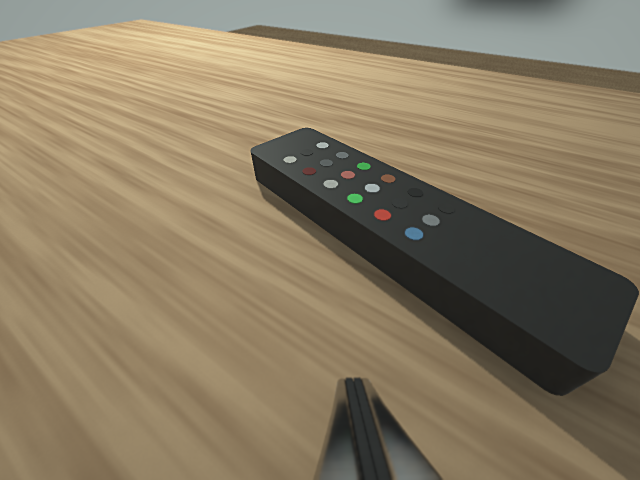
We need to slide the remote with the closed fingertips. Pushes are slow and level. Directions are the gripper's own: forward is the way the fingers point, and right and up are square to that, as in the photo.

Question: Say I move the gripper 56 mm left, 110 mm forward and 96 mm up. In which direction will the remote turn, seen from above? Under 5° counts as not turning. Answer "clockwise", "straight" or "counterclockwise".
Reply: straight

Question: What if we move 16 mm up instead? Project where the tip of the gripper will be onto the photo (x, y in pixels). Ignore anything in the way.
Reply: [351, 331]

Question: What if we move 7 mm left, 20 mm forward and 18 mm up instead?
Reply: [325, 308]
